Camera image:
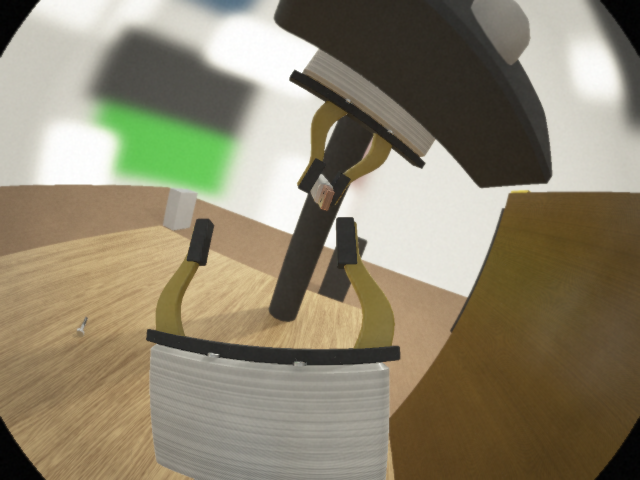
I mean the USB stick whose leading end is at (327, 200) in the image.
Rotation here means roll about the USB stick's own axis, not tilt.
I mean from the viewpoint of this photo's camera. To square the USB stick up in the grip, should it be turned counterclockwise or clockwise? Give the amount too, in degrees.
Clockwise, 12 deg
